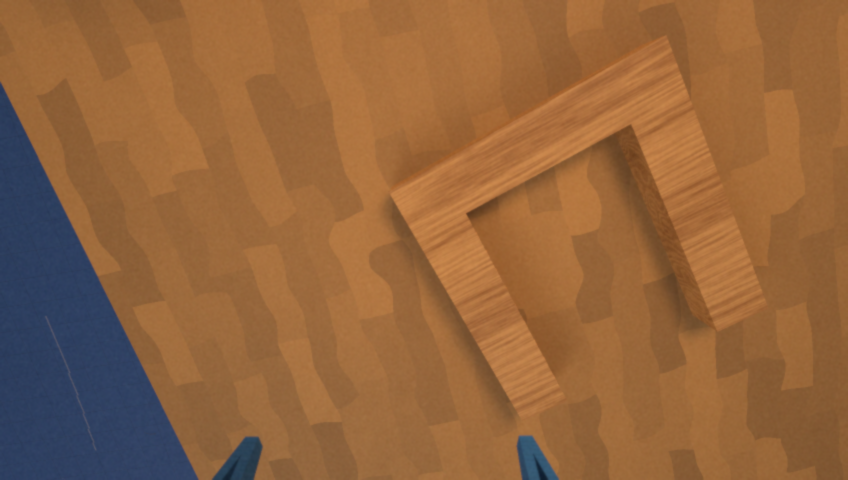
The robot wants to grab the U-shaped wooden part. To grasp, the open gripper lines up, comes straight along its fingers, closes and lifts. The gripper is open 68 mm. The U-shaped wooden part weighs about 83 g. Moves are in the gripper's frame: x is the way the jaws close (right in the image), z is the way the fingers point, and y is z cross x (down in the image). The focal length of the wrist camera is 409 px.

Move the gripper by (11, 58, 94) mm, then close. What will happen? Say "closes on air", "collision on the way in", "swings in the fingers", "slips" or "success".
collision on the way in

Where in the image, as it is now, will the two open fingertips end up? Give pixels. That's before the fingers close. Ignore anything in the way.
(365, 328) and (492, 327)
